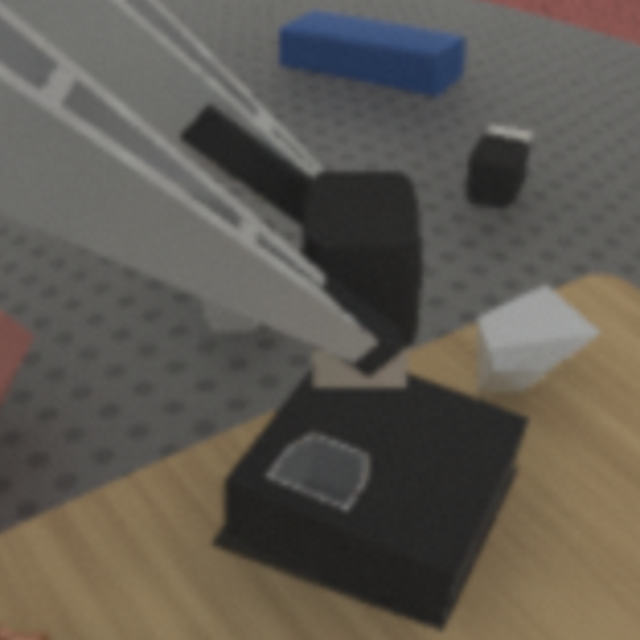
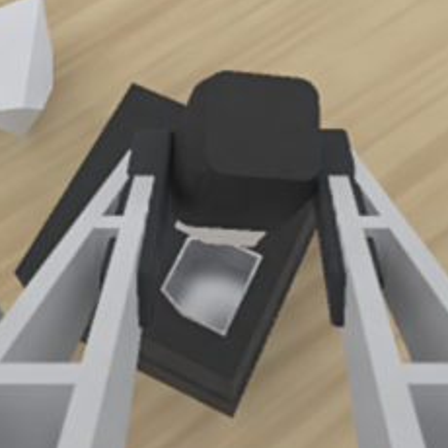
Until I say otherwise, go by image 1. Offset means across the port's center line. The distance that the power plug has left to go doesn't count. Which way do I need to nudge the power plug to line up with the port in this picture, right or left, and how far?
Left, 4.0 mm

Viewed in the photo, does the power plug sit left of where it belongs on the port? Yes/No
No

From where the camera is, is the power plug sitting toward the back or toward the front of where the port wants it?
front

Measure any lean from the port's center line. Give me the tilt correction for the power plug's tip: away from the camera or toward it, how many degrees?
Toward the camera, 13°

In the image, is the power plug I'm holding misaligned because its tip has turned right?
Yes

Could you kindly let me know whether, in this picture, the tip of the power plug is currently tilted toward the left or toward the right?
The tip is tilted toward the right.

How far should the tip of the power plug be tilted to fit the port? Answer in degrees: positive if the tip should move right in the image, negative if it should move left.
-4°

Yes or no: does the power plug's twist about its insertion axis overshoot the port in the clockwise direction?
No

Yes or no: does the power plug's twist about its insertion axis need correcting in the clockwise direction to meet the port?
Yes
